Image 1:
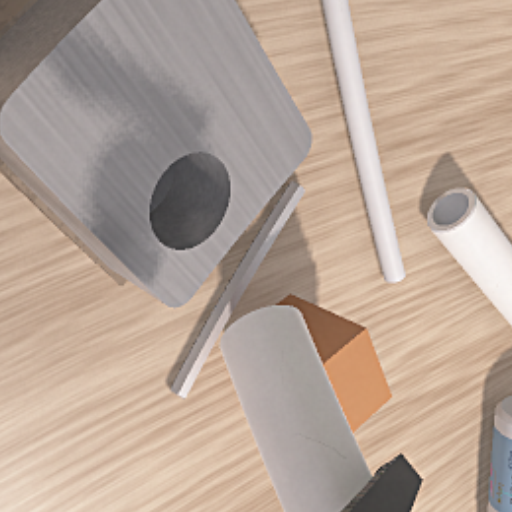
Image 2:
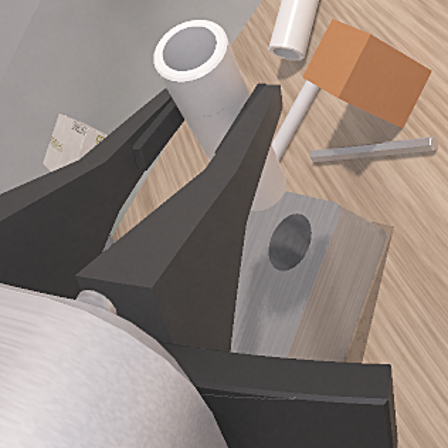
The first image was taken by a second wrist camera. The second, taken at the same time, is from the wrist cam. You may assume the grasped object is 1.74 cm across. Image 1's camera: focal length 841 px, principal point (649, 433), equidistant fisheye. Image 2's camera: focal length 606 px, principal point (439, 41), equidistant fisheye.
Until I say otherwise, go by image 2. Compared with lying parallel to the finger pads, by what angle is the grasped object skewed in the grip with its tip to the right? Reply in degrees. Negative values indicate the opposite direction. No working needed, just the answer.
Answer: 0

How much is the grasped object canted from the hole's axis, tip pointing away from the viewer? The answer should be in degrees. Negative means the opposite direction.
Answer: 30

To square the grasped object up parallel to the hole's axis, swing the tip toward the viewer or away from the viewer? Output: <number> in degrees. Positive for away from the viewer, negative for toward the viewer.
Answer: -30

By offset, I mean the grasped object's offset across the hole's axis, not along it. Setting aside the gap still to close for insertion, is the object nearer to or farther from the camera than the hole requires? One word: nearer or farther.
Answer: nearer

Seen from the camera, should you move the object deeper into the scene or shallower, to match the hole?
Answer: Deeper

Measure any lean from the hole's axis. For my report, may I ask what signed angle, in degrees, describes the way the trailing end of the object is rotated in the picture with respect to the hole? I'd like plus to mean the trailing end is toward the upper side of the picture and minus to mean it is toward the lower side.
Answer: +15°

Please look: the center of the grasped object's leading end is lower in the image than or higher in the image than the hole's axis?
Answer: higher

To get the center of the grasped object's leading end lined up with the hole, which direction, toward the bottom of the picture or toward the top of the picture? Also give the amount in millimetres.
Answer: down, 12 mm
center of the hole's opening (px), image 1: (191, 201)
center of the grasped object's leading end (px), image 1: (261, 332)
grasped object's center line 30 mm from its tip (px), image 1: (316, 467)
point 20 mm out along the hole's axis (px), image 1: (246, 228)
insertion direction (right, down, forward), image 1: [-0.86, -0.43, 0.28]
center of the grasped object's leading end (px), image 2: (258, 184)
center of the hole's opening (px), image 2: (289, 241)
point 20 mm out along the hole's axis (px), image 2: (246, 221)
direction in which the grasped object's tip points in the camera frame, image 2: [0.00, 0.65, 0.76]
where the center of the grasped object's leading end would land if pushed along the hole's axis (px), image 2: (326, 221)
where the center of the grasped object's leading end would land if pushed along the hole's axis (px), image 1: (175, 280)

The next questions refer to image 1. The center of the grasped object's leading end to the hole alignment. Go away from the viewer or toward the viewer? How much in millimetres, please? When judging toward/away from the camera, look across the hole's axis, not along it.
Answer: toward, 7 mm

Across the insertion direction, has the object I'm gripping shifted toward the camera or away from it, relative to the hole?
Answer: It has shifted away from the camera.
